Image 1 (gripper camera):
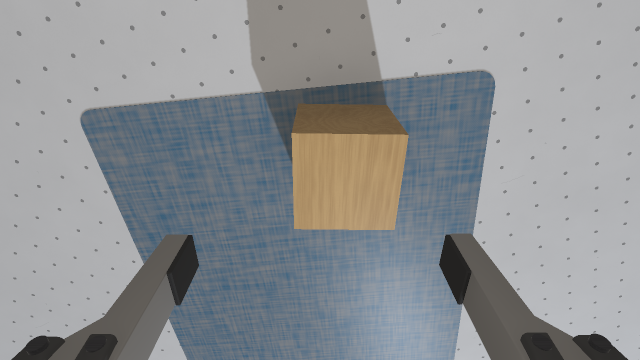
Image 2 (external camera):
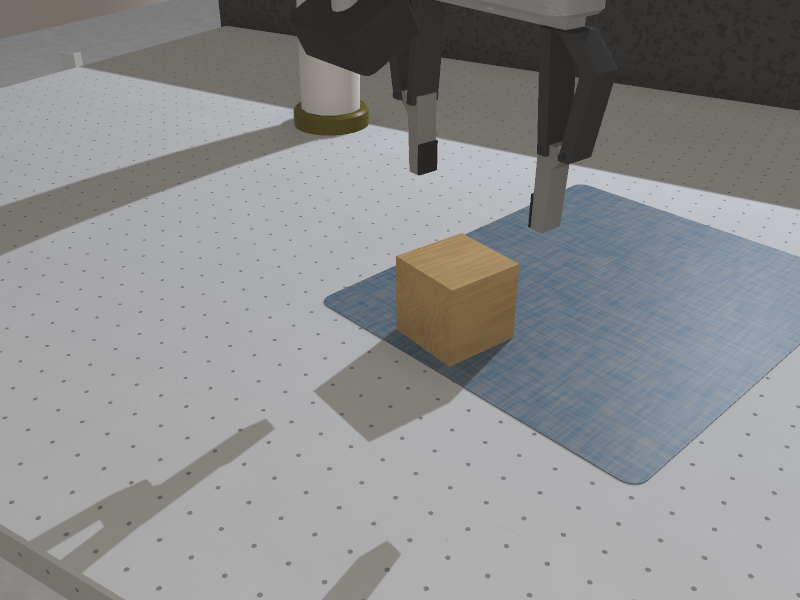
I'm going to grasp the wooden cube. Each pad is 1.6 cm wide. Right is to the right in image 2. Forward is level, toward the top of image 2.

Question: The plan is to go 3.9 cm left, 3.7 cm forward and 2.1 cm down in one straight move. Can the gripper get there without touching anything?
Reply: Yes.
